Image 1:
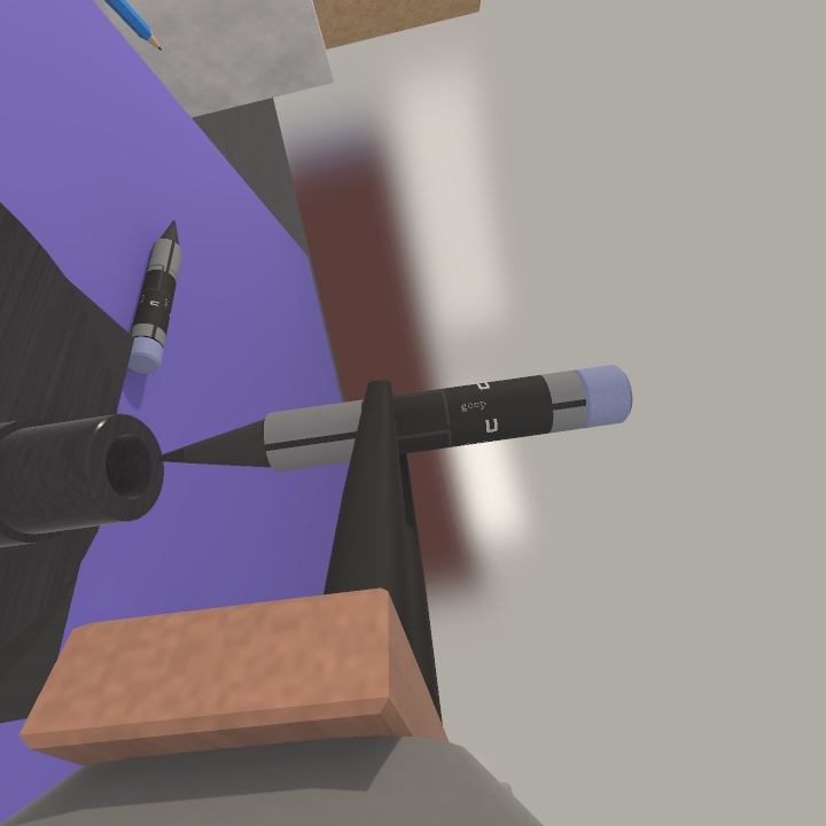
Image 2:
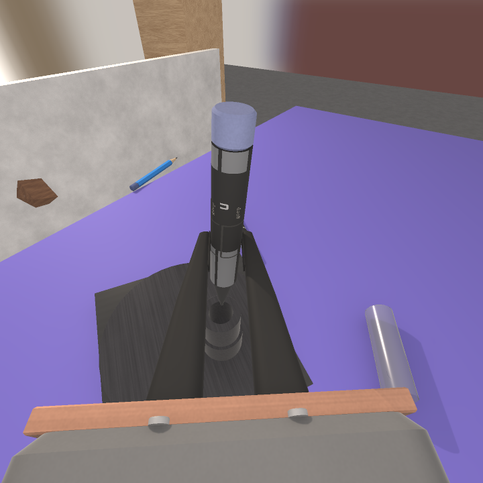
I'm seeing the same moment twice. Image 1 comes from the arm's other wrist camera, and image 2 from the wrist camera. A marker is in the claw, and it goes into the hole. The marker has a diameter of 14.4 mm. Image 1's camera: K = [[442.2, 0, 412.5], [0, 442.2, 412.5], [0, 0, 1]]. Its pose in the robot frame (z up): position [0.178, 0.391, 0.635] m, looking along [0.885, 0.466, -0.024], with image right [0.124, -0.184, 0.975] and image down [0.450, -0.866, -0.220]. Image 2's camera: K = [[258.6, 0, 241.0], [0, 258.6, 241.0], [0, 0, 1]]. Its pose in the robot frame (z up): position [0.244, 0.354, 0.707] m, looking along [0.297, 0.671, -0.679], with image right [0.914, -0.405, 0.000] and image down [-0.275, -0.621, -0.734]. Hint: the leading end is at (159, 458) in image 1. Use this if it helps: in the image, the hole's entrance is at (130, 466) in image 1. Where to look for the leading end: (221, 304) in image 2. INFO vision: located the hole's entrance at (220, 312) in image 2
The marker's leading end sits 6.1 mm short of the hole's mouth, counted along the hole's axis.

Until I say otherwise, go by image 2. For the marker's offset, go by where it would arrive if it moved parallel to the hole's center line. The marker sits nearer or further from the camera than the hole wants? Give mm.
Further, 2.0 mm.

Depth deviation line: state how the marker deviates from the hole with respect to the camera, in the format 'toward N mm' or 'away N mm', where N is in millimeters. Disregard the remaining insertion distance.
away 2.0 mm

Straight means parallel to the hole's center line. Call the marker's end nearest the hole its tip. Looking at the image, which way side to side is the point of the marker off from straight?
Left

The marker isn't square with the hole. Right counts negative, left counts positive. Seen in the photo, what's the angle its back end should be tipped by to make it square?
3°

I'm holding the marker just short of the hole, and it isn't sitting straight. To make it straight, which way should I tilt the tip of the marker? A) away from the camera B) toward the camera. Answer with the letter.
A

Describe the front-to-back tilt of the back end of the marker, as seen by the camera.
Leaning away from the camera

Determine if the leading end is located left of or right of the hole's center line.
Right

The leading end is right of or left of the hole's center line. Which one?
Right
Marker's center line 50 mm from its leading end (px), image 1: (365, 429)
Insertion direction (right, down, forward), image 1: [-0.99, 0.14, 0.06]
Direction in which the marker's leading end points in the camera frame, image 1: [-0.99, 0.14, -0.02]
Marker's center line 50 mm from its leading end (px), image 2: (225, 247)
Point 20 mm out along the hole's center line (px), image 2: (220, 295)
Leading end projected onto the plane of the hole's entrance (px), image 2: (221, 309)
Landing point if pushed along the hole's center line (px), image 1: (135, 461)

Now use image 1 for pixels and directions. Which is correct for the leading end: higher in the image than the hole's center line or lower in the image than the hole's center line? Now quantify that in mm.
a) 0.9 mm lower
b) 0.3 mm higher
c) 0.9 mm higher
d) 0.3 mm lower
c

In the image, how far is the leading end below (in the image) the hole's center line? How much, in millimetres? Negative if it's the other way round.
-0.9
